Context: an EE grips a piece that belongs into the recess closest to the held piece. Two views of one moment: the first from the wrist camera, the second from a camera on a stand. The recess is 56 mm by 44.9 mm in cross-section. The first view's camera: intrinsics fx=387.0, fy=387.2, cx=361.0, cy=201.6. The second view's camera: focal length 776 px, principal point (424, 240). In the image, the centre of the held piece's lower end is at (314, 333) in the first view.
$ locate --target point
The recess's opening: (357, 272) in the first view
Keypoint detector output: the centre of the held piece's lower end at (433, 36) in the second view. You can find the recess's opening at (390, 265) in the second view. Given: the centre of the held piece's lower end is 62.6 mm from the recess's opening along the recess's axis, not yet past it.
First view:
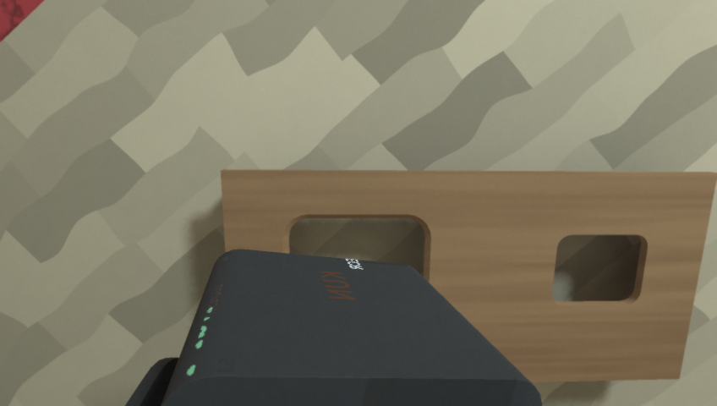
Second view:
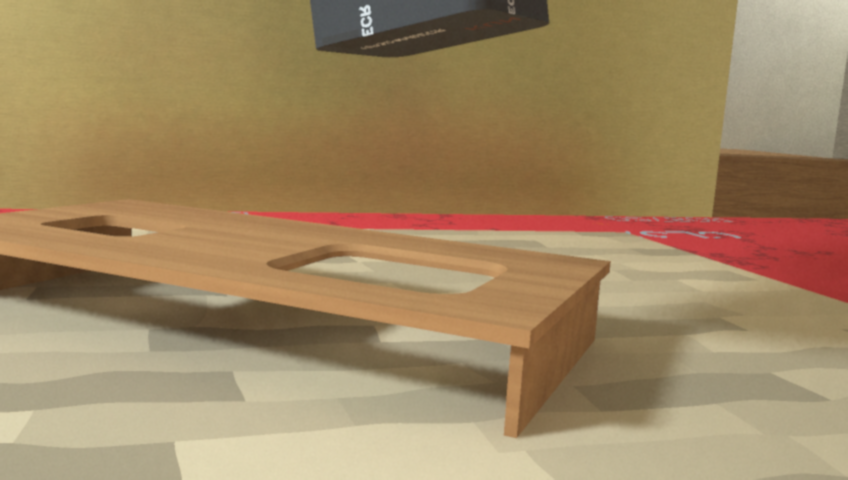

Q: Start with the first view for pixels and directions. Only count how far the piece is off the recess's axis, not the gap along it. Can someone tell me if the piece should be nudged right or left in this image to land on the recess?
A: It should be nudged right.
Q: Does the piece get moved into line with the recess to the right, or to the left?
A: right
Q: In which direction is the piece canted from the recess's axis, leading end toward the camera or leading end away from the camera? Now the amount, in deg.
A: 0°
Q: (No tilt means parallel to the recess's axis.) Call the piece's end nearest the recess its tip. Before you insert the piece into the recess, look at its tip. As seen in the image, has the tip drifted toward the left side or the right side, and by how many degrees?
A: The left side, 11 degrees
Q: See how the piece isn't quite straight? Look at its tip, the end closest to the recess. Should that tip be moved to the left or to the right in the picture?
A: Right
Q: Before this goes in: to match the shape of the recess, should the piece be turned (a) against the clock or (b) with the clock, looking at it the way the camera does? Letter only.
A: a
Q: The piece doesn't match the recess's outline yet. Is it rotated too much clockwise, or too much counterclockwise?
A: It's rotated too much clockwise.
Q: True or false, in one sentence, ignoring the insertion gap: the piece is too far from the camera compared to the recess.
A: False, it is not too far from the camera.
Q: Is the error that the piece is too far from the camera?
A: No
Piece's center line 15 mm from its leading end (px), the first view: (323, 370)
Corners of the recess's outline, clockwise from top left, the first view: (287, 219), (427, 219), (422, 321), (290, 323)
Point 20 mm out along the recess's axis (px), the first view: (359, 292)
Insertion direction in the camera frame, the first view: [-0.05, -0.19, 0.98]
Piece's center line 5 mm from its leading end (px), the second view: (431, 16)
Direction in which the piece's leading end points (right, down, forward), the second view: [0.11, 0.99, 0.09]
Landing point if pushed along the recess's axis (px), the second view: (419, 277)
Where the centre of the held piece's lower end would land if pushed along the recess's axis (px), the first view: (325, 252)
